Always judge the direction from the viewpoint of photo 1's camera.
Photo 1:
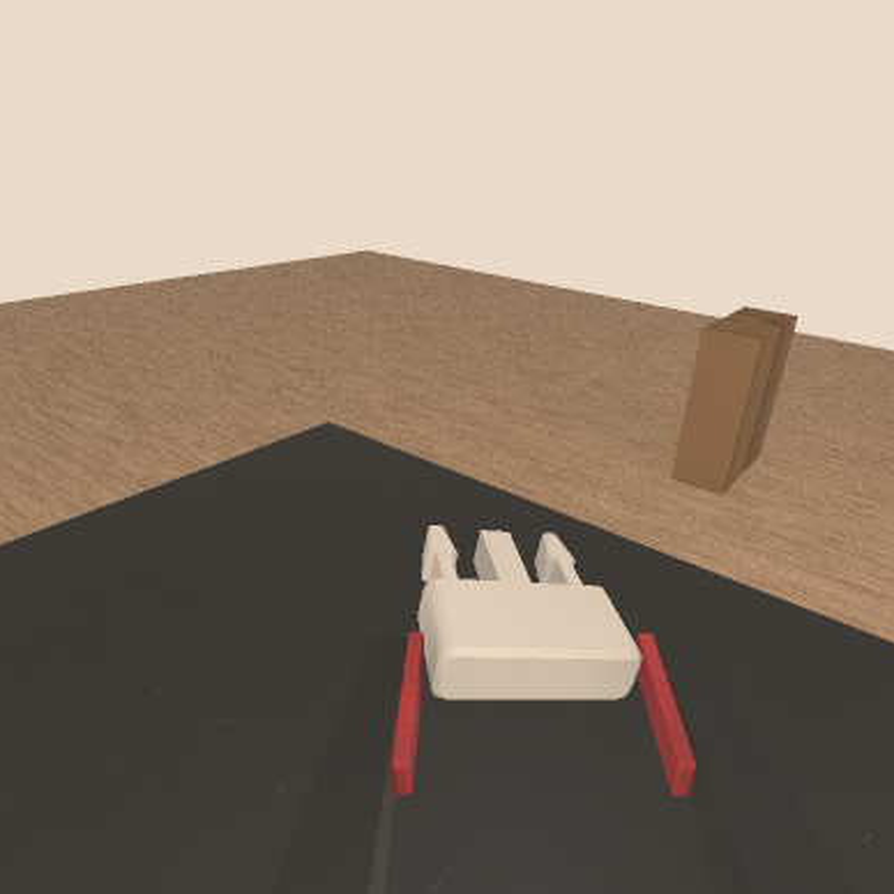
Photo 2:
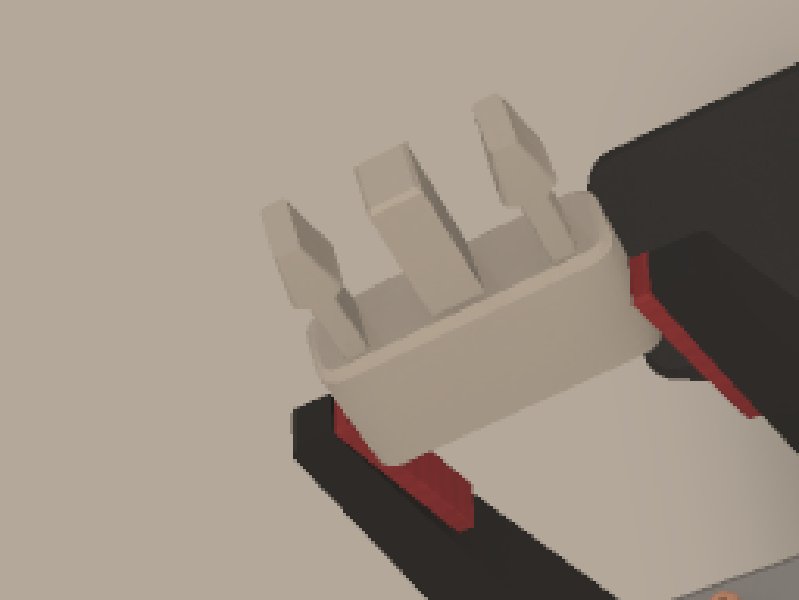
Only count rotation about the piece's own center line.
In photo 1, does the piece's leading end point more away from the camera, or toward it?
away
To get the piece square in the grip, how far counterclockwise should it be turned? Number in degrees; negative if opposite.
12
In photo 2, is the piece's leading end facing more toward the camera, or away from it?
toward
